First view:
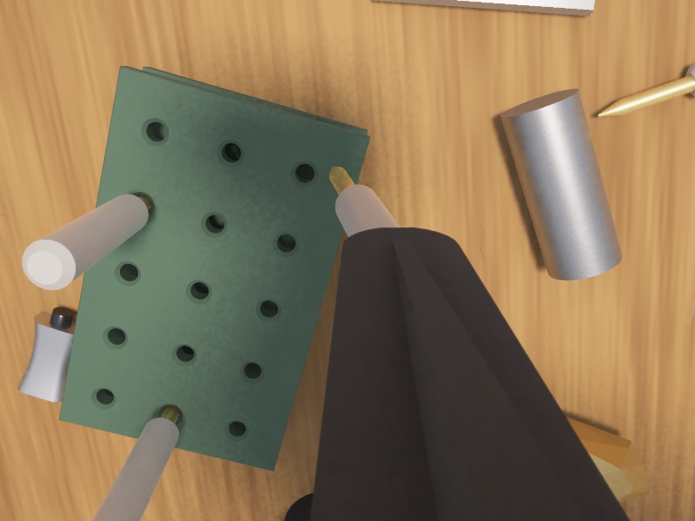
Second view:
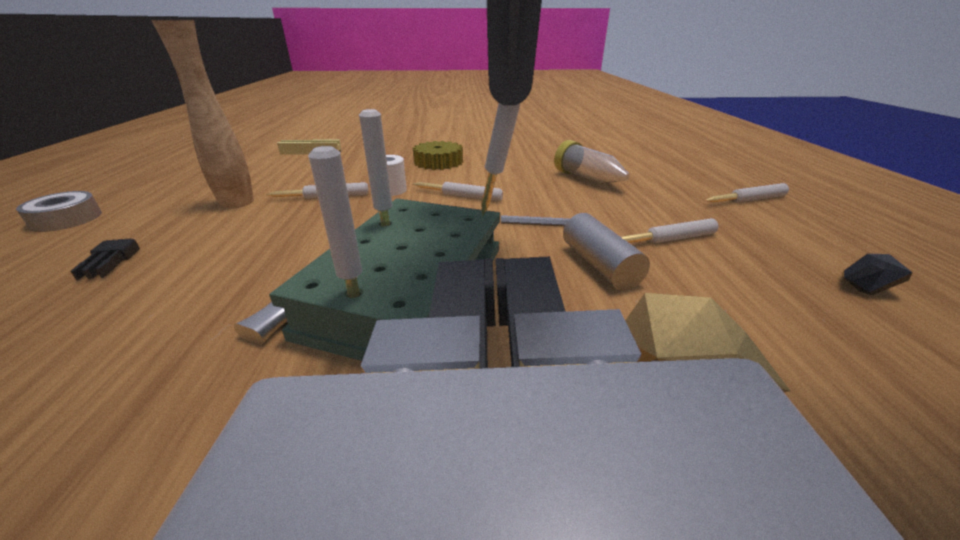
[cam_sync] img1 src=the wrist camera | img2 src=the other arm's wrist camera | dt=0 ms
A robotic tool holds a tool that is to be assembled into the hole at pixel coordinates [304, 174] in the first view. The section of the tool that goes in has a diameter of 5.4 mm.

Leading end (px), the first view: (332, 167)
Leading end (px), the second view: (482, 215)
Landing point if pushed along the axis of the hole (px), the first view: (333, 167)
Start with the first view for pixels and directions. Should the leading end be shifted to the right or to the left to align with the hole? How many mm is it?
Left, 8.8 mm
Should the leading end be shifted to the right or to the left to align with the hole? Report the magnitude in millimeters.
Left, 8.8 mm
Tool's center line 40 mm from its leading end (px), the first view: (362, 214)
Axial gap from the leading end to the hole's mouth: 1.0 mm
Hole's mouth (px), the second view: (468, 218)
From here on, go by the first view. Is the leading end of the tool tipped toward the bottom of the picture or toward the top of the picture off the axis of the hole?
Up
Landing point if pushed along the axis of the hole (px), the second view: (482, 217)
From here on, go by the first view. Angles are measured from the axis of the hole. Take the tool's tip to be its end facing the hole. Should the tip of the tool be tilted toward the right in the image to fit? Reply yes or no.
yes
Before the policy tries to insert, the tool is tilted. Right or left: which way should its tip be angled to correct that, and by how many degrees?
Right, 11 degrees
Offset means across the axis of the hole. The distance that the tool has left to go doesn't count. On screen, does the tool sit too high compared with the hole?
Yes
